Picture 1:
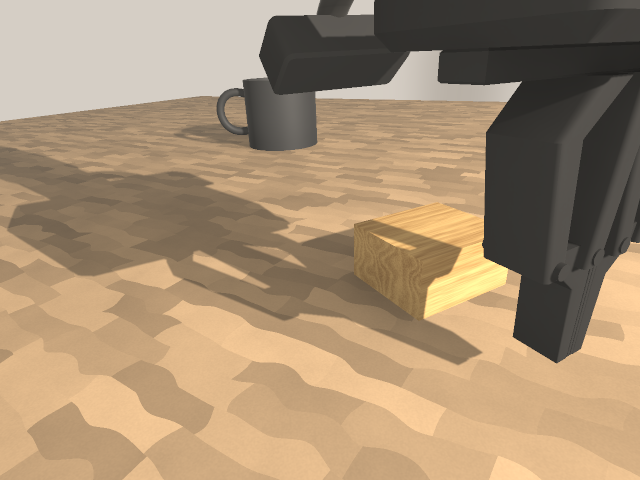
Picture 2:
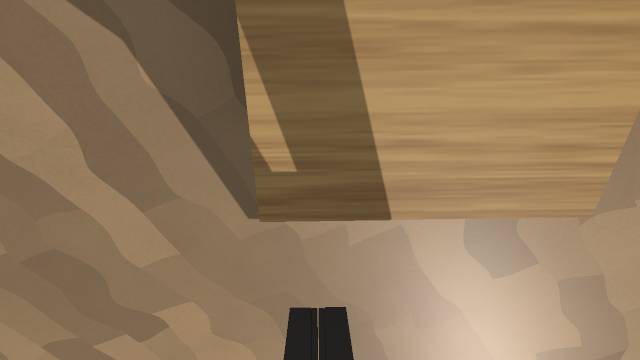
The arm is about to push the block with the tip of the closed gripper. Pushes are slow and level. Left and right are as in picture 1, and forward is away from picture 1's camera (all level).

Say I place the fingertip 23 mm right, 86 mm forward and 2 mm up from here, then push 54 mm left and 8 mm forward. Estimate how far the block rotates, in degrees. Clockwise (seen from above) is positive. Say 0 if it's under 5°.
-27
